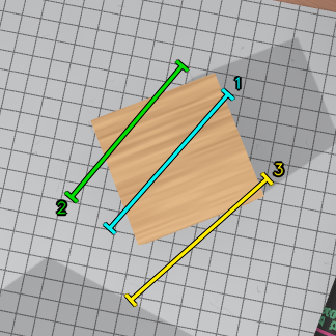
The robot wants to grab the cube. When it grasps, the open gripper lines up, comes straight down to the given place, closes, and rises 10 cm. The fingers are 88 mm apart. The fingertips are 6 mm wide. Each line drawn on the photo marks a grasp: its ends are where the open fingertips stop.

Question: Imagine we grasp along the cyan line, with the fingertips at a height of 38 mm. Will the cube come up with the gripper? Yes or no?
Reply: Yes
